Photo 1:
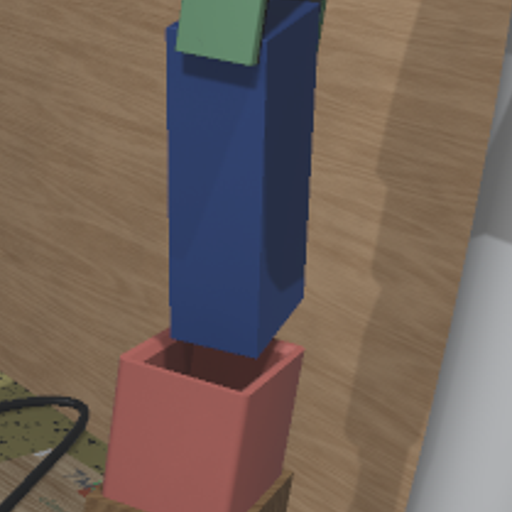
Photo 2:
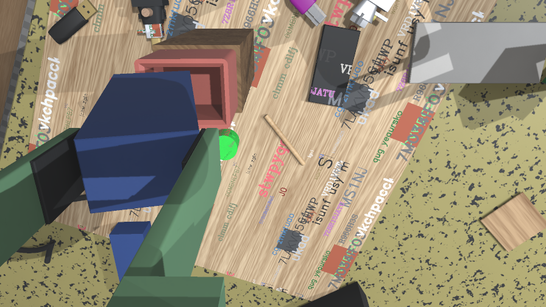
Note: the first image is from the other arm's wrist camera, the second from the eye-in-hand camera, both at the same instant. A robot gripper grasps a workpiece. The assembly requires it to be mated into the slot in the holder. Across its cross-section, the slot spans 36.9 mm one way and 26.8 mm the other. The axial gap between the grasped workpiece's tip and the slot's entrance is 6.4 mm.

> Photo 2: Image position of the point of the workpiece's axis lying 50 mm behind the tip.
[149, 135]

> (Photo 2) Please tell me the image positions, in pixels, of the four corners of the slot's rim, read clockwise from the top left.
[143, 67], [219, 67], [222, 121], [149, 121]

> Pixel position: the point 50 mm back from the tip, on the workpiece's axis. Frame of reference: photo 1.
[242, 140]

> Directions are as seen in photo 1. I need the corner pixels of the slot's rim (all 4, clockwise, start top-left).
[138, 357], [197, 322], [288, 347], [237, 387]

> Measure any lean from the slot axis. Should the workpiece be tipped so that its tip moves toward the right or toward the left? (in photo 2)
Its tip should move toward the right.

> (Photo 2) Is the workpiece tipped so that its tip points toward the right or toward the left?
Its tip points toward the left.

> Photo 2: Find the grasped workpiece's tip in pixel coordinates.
[155, 97]

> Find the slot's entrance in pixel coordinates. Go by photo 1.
[216, 352]

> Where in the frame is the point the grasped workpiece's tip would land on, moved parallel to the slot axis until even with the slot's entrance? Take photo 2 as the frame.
[159, 94]

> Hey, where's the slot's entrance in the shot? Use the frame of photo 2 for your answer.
[183, 95]

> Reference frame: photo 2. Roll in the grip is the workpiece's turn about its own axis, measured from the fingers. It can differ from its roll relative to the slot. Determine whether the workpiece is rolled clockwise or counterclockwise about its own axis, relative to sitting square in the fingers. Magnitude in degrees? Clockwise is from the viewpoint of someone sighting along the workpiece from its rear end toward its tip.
0°

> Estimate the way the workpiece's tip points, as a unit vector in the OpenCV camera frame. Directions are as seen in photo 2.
[-0.22, -0.40, 0.89]

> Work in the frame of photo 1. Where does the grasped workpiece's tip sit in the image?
[238, 318]

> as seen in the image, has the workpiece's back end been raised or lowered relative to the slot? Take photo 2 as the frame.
it's been lowered.

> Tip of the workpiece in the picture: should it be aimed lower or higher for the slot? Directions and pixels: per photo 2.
lower

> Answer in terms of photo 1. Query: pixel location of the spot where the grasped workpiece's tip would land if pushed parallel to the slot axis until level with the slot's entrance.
[235, 341]

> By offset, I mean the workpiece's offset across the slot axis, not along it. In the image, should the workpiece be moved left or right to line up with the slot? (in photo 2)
Right

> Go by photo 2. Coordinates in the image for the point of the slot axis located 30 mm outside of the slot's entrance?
[167, 111]
